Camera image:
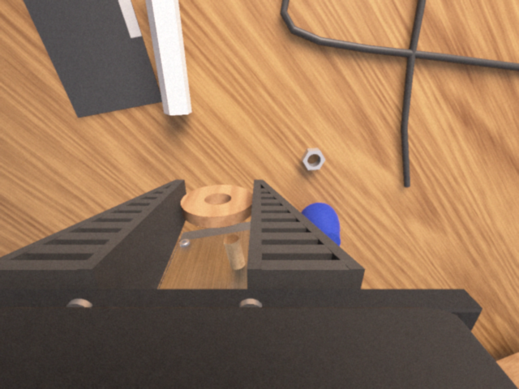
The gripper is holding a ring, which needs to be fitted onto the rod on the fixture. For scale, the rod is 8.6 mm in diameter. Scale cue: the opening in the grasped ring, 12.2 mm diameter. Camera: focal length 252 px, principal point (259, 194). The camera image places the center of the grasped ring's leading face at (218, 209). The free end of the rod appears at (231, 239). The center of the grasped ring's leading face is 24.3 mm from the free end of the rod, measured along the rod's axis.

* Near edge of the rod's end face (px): (232, 243)
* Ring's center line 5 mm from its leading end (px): (218, 199)
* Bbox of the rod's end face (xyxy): [223, 234, 238, 244]
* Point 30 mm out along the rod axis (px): (217, 189)
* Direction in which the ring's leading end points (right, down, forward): [0.00, 0.91, 0.42]
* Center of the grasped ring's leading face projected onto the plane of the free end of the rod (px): (230, 251)
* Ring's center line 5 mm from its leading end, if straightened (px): (216, 199)
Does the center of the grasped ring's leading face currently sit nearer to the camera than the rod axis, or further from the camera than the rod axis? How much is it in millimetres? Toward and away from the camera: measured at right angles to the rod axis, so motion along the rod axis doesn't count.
10.1 mm nearer
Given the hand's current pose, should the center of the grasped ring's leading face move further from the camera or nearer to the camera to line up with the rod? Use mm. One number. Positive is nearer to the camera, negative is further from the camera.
-10.1
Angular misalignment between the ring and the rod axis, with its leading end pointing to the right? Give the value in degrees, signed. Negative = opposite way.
-10
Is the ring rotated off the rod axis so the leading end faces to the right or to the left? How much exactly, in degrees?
10° left
